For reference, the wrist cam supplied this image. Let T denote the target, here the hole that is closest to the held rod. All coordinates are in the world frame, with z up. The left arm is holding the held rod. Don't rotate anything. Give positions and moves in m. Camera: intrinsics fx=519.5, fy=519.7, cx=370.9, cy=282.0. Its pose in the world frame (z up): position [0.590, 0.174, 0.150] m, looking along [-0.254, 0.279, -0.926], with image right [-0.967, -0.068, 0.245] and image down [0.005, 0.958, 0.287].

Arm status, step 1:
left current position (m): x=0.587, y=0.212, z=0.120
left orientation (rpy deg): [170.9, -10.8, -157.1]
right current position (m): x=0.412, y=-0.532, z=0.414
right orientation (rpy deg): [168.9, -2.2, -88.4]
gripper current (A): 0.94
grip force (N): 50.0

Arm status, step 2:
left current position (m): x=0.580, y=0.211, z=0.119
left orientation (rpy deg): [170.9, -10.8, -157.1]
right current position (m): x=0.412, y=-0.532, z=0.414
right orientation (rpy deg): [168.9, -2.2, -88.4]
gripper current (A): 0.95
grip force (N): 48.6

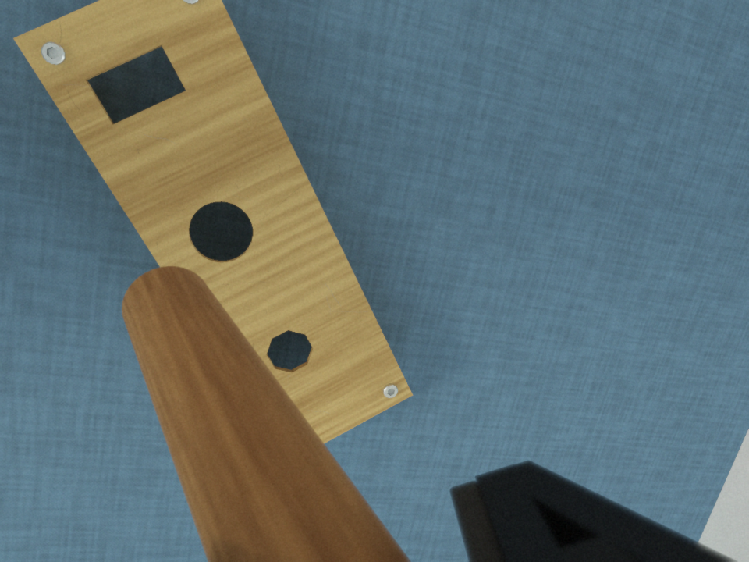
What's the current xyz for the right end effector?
x=0.412, y=-0.532, z=0.414
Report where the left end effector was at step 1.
x=0.587, y=0.212, z=0.120
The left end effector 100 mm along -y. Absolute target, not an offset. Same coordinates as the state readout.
x=0.580, y=0.111, z=0.119
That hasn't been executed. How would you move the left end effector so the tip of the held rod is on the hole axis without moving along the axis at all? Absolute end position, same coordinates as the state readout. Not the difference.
x=0.571, y=0.207, z=0.119
